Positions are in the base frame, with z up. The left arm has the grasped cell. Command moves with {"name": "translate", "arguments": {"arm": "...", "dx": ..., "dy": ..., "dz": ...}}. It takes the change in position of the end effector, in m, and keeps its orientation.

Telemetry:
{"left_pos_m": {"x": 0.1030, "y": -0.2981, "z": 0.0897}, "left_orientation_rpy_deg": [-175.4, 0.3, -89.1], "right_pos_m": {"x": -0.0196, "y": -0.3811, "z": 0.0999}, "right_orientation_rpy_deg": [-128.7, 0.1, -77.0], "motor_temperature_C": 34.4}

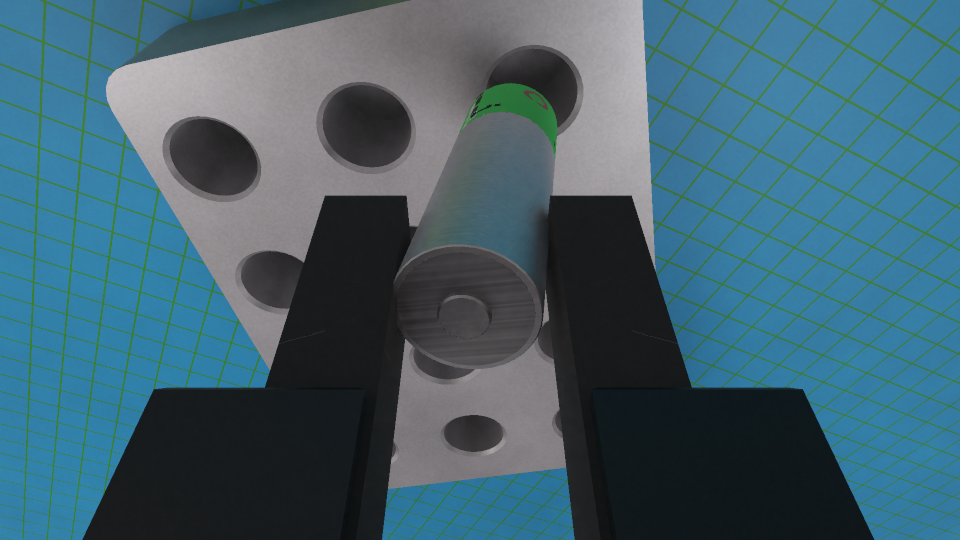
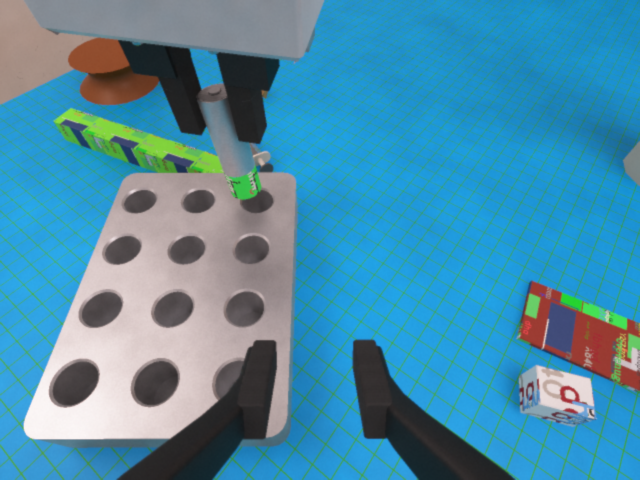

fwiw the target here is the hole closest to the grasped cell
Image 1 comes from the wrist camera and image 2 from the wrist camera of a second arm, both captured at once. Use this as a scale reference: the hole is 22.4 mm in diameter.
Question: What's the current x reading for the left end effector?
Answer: 0.1030 m

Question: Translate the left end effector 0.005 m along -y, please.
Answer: {"name": "translate", "arguments": {"arm": "left", "dx": 0.0000, "dy": -0.0050, "dz": 0.0000}}
